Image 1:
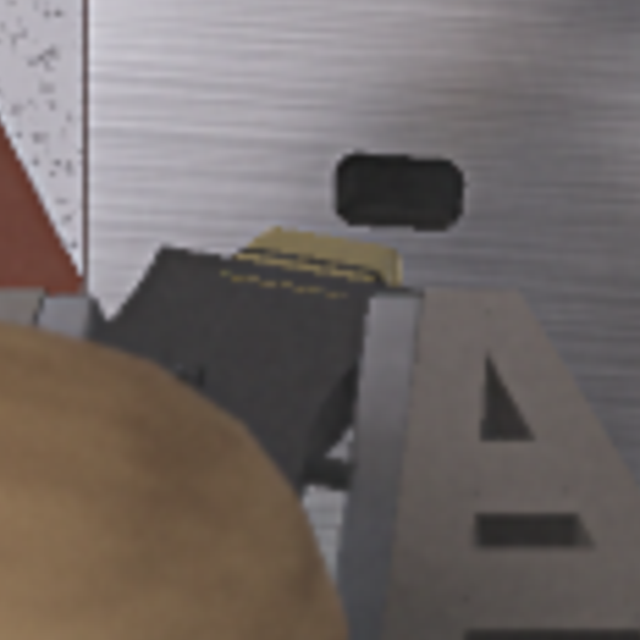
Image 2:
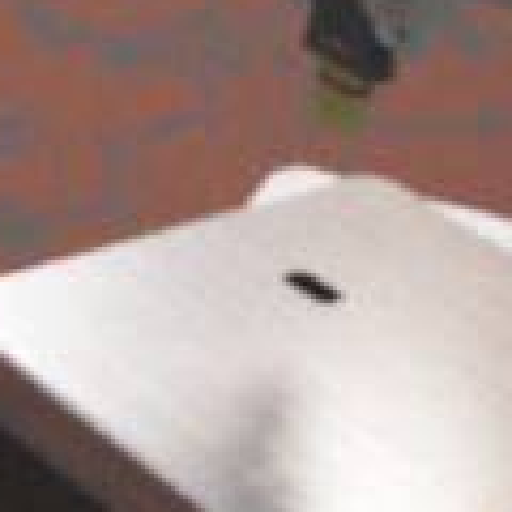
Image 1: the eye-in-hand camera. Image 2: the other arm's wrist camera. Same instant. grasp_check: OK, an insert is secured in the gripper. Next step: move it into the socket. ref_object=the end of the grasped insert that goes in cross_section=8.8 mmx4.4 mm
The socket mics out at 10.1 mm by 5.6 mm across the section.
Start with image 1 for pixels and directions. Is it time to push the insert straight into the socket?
No. Roll the insert 6.2° counterclockwise, as seen from its back end. Then push it straight in.
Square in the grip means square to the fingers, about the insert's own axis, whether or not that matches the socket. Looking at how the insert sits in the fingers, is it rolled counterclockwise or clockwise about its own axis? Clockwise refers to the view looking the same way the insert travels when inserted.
Clockwise
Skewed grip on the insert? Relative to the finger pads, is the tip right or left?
Right
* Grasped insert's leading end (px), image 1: [329, 269]
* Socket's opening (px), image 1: [398, 192]
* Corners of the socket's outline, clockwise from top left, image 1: [336, 153], [463, 161], [460, 230], [334, 222]
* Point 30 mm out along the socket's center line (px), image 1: [315, 282]
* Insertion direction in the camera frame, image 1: [0.01, -0.15, 0.99]
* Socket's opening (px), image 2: [313, 287]
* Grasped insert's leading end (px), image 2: [339, 123]
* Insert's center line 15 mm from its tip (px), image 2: [353, 19]
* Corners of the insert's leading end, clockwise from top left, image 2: [310, 114], [331, 110], [369, 133], [347, 137]
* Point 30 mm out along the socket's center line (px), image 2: [342, 102]
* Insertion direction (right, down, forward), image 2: [-0.20, 0.76, 0.62]
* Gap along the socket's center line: 27 mm
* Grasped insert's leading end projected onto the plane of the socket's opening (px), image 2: [313, 287]
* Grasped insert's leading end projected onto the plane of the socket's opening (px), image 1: [400, 192]
